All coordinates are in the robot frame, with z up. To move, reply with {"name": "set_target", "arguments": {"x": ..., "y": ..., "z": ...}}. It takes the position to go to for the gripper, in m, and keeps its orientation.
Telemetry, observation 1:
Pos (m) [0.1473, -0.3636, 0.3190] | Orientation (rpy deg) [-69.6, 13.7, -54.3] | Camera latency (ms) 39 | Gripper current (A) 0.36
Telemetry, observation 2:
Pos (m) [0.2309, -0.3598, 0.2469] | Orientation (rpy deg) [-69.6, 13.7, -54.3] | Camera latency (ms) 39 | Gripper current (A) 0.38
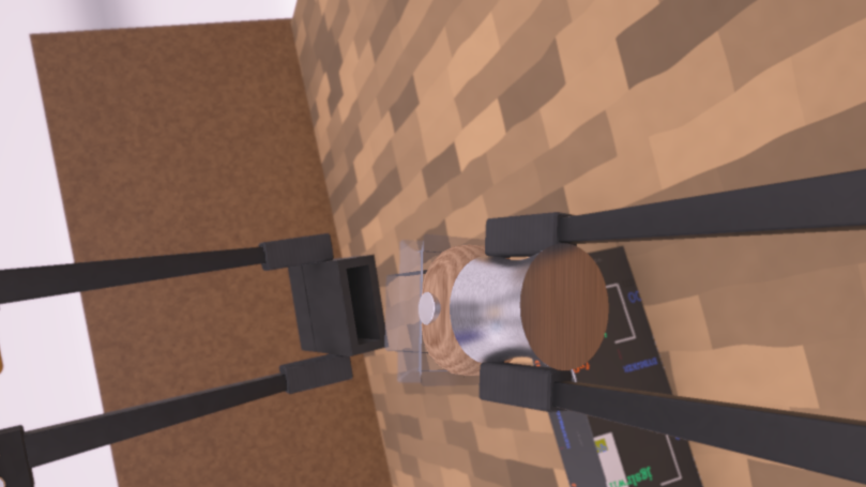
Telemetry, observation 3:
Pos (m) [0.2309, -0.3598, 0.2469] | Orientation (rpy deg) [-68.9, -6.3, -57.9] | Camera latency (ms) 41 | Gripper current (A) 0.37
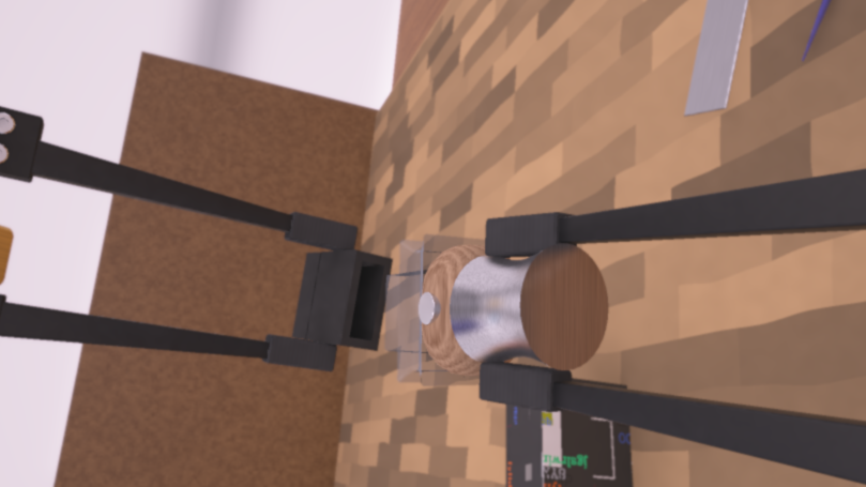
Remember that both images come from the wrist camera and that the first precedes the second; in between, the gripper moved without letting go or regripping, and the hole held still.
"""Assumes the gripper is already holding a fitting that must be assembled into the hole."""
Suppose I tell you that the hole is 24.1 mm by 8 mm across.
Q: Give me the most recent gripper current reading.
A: 0.37 A

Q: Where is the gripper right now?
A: [0.2309, -0.3598, 0.2469]
